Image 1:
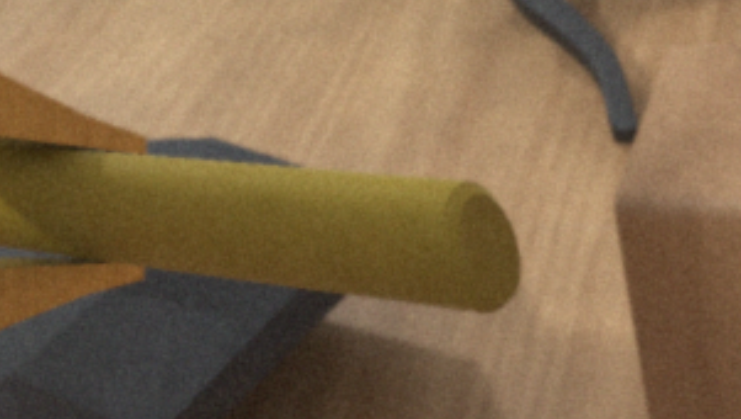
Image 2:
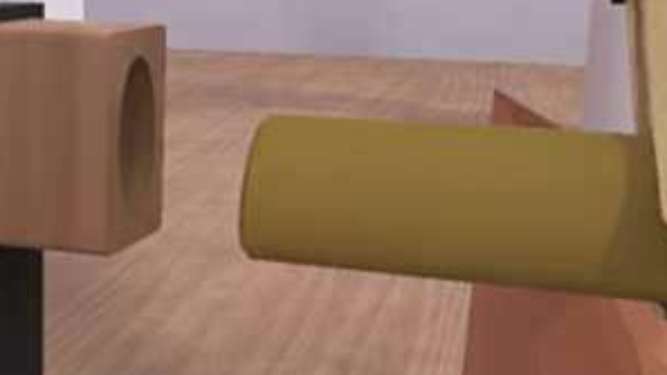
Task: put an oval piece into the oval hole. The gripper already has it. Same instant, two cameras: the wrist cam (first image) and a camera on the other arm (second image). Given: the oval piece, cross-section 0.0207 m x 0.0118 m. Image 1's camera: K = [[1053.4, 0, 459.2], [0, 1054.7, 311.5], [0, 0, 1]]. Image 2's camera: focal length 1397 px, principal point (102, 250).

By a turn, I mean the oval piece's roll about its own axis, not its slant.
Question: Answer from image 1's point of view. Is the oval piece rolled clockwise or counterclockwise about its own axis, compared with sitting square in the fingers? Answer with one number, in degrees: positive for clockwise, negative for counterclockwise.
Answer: 24.6
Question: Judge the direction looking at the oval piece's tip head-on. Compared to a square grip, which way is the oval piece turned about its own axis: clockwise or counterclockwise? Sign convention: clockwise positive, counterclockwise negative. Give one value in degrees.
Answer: 24.6
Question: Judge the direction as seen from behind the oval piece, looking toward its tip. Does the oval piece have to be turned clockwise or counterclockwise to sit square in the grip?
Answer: Clockwise
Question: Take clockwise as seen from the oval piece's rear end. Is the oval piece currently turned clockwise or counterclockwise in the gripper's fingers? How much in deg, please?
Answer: Counterclockwise, 24.6°
